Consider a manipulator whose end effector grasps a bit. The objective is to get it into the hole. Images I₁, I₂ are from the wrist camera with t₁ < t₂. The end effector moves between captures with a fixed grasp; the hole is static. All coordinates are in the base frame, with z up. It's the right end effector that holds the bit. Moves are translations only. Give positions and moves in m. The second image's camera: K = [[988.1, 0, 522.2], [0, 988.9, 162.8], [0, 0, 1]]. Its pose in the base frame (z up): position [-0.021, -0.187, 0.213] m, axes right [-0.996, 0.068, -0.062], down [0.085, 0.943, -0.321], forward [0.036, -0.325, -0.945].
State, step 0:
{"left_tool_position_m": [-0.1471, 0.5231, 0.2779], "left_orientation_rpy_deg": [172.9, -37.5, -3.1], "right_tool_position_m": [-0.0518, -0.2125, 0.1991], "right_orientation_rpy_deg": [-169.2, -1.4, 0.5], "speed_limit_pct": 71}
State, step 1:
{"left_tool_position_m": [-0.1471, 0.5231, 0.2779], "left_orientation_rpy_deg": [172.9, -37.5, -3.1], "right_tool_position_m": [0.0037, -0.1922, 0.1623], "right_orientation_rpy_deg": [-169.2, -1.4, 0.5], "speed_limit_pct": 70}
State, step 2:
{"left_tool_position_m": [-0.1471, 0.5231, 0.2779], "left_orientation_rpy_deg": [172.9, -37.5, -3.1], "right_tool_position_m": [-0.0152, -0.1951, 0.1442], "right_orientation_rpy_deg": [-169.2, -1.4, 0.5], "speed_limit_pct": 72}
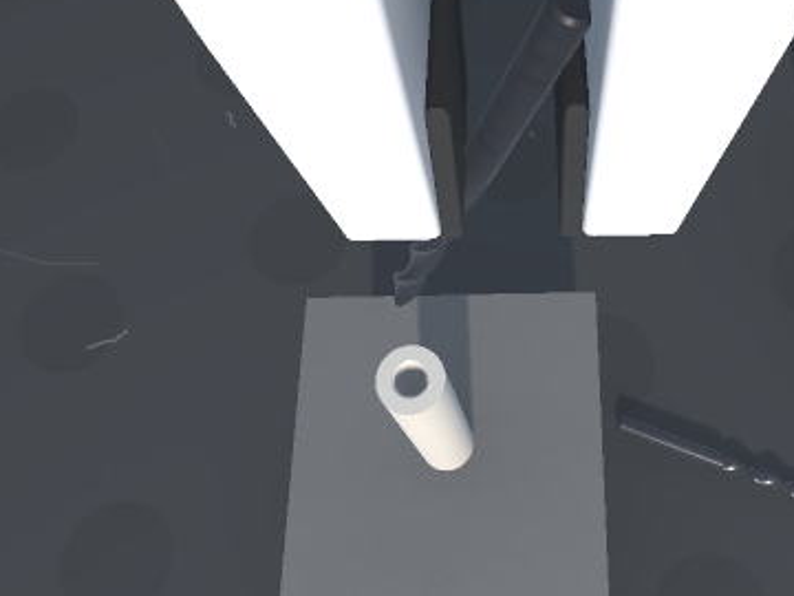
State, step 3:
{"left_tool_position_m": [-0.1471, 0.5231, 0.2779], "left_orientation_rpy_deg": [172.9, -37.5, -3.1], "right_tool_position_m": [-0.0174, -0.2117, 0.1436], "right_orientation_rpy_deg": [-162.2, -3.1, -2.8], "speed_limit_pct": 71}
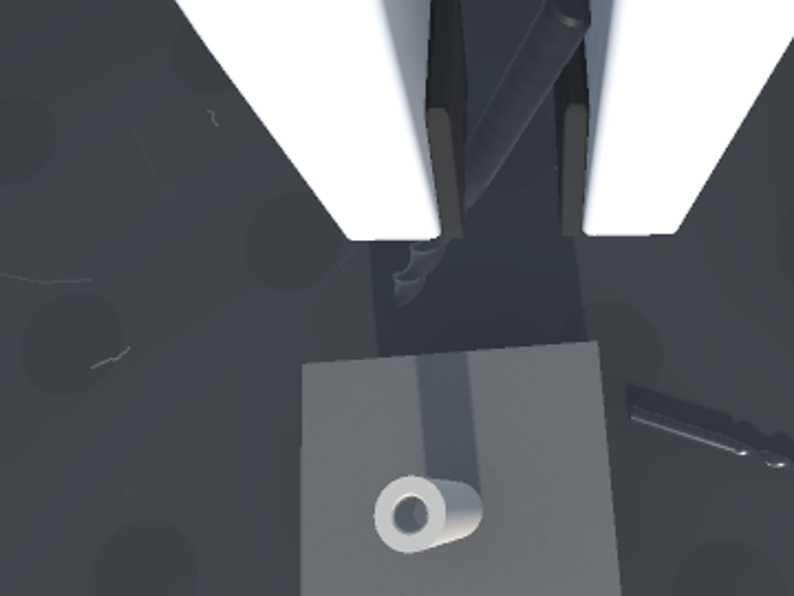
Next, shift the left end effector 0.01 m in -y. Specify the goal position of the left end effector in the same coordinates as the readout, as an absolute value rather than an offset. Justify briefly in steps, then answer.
Now at [-0.1471, 0.5231, 0.2779]
Move by [0.0000, -0.0100, 0.0000]
x: -0.1471 + 0.0000 = -0.1471
y: 0.5231 - 0.0100 = 0.5131
z: 0.2779 + 0.0000 = 0.2779
Answer: [-0.1471, 0.5131, 0.2779]
